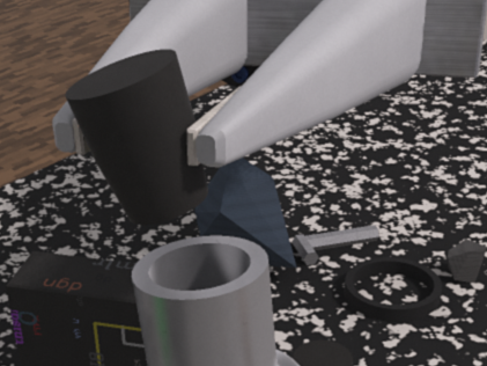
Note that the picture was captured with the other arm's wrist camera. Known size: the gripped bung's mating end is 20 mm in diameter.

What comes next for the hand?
Tilt the gripped bung's tail end 11 degrees right, pivoting on its leading end. Move the gripped bung 4.4 mm right and 2.2 mm toward the camera. Then slide it straight in.
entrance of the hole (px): (199, 265)
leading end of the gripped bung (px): (168, 203)
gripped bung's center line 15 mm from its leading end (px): (141, 131)
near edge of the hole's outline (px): (203, 289)
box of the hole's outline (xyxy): [148, 243, 250, 290]
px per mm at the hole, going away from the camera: 2.2
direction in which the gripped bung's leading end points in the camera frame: [0.33, 0.79, 0.52]
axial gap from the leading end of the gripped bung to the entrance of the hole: 13.0 mm
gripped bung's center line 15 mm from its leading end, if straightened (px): (157, 127)
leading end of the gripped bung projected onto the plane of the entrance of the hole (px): (177, 264)
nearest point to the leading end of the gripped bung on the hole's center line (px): (191, 204)
